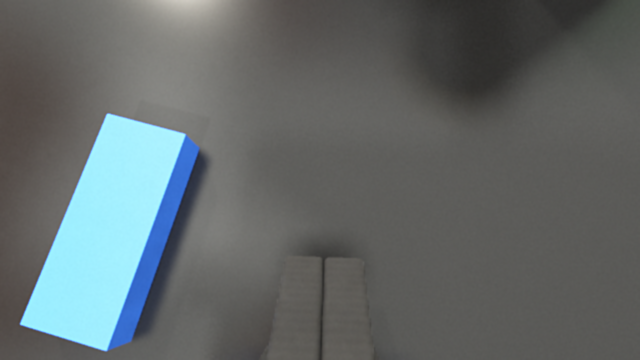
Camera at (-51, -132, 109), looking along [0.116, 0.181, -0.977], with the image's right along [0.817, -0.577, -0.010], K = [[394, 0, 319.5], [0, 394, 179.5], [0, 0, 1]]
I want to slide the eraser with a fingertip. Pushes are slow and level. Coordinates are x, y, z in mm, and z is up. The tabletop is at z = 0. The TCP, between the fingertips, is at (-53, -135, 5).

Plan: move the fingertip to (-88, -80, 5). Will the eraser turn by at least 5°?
Yes.
